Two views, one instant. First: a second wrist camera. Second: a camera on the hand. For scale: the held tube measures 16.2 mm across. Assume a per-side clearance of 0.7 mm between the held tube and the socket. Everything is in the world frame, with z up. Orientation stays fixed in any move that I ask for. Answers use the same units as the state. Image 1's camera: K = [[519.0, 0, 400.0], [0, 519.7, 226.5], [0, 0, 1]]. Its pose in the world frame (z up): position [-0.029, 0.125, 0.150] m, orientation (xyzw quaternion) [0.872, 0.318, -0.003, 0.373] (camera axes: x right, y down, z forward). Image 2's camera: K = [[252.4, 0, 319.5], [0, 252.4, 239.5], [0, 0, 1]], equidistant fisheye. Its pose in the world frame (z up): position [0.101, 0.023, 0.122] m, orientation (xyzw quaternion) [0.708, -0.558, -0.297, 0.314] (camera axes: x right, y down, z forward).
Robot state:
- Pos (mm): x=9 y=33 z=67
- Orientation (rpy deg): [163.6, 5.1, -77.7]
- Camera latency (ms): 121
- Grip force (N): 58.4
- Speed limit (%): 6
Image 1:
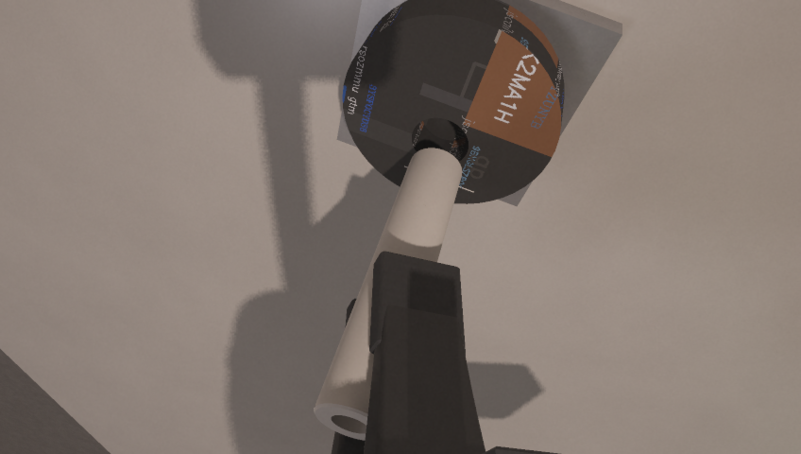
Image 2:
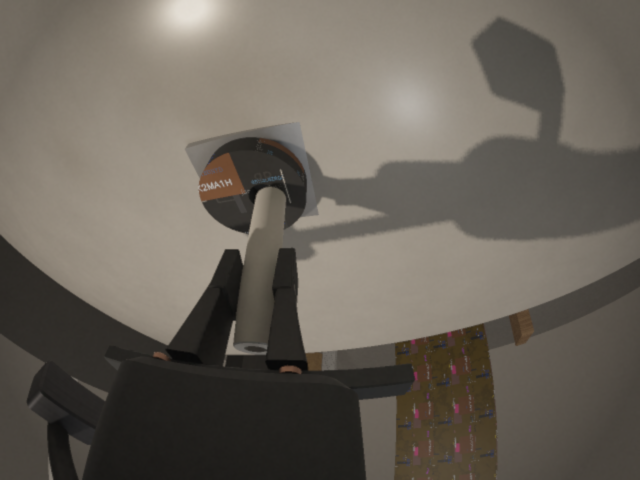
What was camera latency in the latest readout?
121 ms
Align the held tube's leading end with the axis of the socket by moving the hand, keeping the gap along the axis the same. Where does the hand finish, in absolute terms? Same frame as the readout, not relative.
x=5 y=38 z=68
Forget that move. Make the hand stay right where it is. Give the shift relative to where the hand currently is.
x=0 y=0 z=0
